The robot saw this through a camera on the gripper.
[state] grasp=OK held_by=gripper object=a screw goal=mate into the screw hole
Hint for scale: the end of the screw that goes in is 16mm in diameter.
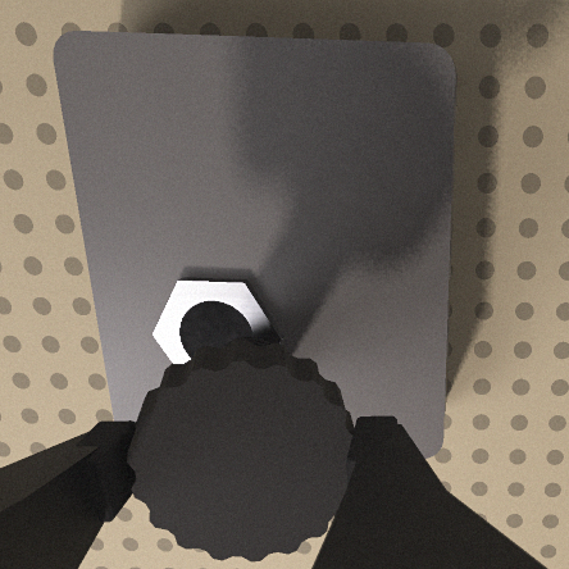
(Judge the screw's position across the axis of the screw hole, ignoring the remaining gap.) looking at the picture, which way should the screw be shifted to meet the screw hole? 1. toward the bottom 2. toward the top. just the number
2
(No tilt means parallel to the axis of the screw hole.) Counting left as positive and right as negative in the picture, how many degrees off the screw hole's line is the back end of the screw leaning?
-14.3°
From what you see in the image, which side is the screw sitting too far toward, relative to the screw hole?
The right
